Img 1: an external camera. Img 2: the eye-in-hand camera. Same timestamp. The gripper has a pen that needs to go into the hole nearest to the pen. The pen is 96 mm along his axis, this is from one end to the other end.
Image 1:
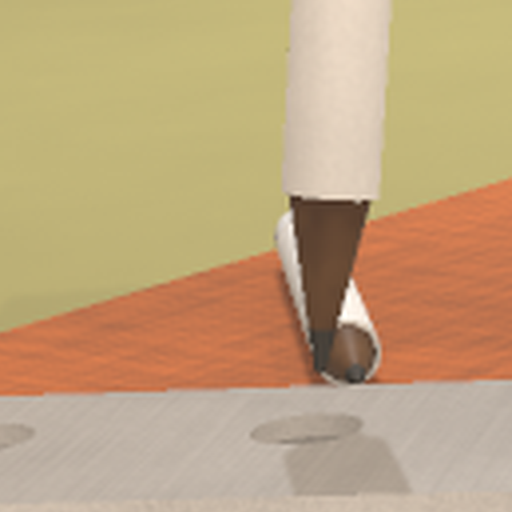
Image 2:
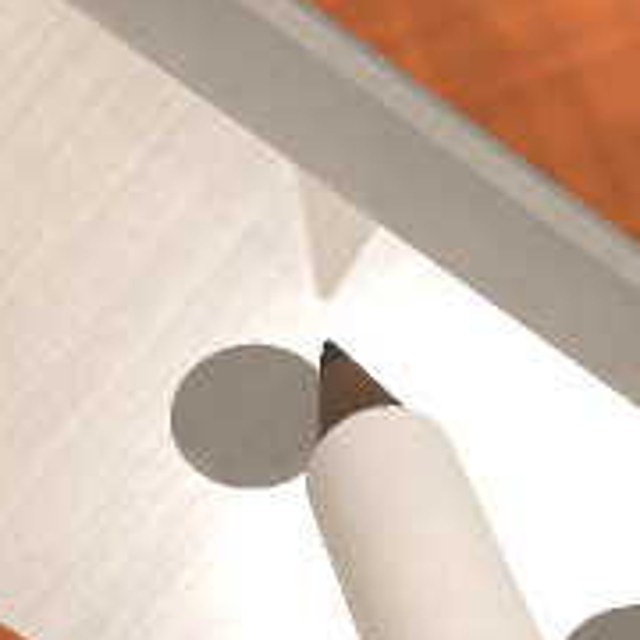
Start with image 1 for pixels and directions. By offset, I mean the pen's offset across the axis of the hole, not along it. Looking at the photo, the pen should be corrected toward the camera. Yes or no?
Yes

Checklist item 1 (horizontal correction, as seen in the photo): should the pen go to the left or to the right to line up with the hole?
Left

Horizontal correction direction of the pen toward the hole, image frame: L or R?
L

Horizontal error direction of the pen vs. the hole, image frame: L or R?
R

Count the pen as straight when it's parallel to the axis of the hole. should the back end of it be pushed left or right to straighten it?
left

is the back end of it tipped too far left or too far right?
right

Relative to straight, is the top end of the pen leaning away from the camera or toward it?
It leans 4.5 degrees away from the camera.
